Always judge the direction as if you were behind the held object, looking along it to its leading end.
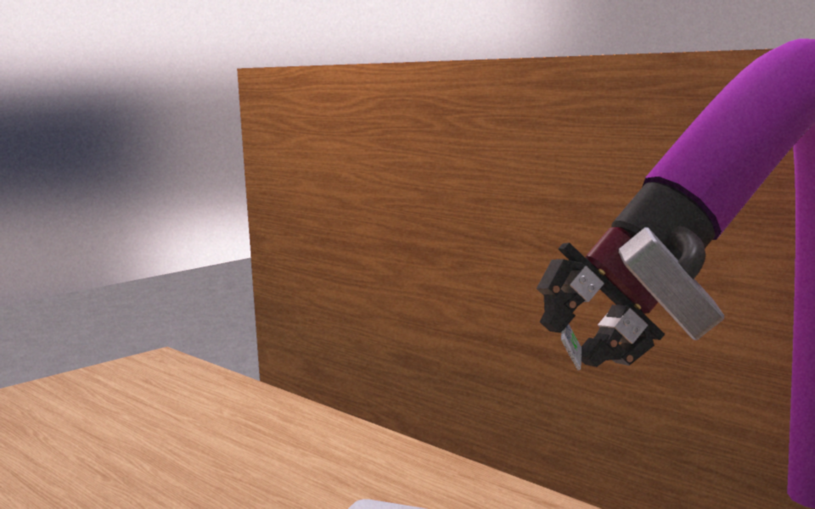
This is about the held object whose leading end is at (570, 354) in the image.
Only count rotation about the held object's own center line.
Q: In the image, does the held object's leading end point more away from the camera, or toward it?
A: toward
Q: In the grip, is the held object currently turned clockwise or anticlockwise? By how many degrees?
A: anticlockwise, 18 deg
